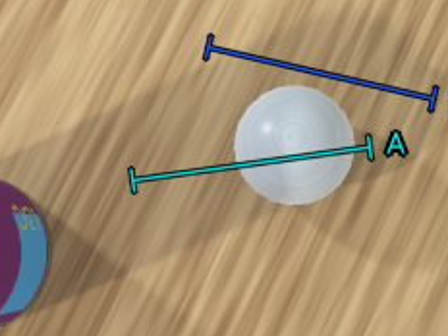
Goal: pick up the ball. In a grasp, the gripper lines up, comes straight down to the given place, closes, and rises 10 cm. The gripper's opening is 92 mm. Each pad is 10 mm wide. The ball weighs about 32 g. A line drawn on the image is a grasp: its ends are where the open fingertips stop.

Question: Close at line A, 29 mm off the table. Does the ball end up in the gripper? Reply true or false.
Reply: true
